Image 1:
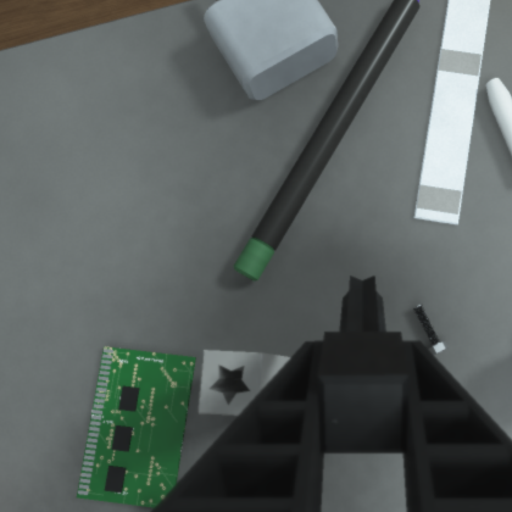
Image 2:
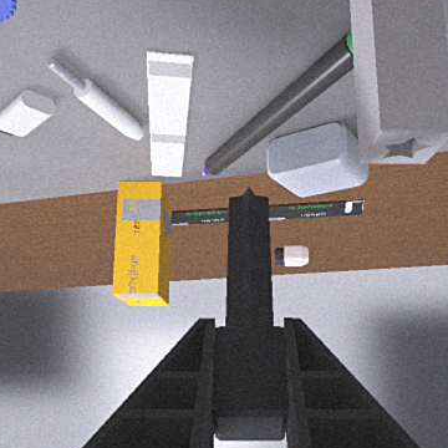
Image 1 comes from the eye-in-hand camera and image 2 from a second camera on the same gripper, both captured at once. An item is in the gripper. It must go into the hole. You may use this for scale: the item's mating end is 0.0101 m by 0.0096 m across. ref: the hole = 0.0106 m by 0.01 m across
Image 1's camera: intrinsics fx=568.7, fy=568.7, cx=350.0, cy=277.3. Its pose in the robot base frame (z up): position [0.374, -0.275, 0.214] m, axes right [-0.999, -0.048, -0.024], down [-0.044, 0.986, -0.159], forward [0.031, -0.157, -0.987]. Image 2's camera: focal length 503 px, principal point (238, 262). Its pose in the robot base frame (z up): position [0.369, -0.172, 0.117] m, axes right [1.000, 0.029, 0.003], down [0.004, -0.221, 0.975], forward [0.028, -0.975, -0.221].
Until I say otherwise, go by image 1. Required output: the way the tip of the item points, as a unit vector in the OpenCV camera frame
[0.02, -0.30, 0.95]

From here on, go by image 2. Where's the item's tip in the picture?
(248, 201)

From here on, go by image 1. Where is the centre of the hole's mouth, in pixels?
(230, 383)

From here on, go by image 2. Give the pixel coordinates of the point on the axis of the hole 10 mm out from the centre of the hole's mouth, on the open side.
(408, 193)

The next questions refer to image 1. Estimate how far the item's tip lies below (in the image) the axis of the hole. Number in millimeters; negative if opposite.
-22.7

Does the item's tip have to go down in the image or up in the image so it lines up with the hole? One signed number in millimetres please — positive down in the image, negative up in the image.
22.7

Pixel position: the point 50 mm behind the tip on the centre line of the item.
(363, 387)

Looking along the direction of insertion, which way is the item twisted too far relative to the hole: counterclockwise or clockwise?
counterclockwise

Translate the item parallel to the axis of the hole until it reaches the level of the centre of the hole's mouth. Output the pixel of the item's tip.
(362, 293)

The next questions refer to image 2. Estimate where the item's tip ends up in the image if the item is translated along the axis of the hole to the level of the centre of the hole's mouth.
(248, 189)

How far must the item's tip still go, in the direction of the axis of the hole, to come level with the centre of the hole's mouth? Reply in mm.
3.3 mm

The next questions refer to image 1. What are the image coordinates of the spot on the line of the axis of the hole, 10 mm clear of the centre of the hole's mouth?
(220, 384)

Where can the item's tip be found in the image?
(362, 291)

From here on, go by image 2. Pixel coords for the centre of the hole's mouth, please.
(404, 149)

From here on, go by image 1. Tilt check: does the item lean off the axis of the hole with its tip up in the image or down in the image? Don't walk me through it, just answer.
Up

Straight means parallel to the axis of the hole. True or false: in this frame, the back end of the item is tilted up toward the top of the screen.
False
